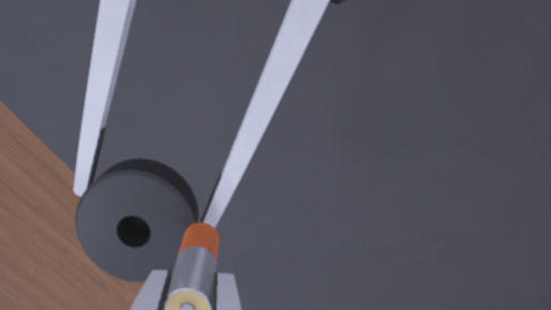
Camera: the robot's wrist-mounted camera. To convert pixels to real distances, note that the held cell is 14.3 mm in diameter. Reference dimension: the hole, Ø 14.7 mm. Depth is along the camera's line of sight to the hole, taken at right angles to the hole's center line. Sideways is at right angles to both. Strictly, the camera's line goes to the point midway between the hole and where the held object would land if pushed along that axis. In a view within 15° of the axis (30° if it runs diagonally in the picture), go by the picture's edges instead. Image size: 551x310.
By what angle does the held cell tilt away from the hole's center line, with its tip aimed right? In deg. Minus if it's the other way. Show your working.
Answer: Tip at [201, 238]
30 mm back along its center line: [194, 275]
If it were straight, that would be at [196, 272]
The difference has a component of 0.8 px left
At about 2.89 px/mm, that's 0.8 / 2.89 = 0.3 mm
Its back end leans asin(0.3 / 30) = 1° that way, so its tip points right
=> 1

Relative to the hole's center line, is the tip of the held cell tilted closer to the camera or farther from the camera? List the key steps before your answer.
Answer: Tip at [201, 238]
30 mm back along its center line: [194, 275]
If it were straight, that would be at [196, 272]
The difference has a component of 2.9 px farther from the camera
At about 2.56 px/mm, that's 2.9 / 2.56 = 1.1 mm
Its back end leans asin(1.1 / 30) = 2° that way, so its tip points closer to the camera
=> Closer
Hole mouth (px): [133, 232]
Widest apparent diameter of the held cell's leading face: 35 px
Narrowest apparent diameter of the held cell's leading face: 31 px
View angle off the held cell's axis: 26 degrees
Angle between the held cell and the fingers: 3 degrees
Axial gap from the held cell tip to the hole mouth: 4.0 mm
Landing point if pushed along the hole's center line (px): [202, 234]
